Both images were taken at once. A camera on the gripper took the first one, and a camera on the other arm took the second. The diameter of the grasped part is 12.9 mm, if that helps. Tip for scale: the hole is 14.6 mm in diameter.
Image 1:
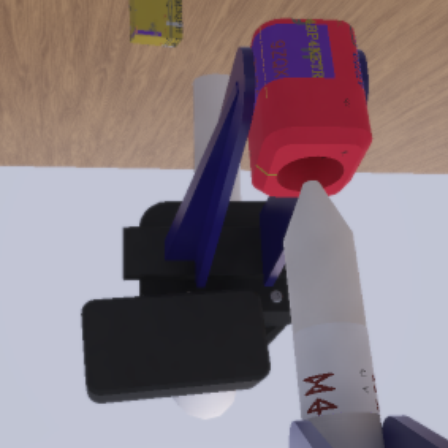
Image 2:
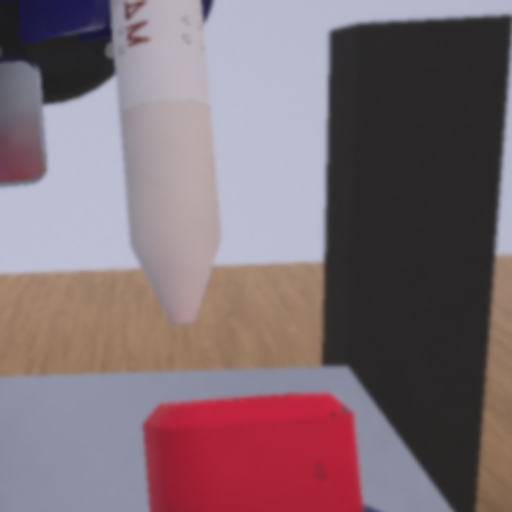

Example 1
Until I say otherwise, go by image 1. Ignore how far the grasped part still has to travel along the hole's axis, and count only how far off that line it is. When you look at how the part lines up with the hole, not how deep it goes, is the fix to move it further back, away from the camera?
Yes
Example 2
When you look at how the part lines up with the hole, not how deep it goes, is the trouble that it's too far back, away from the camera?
No
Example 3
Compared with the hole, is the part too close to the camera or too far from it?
Too close
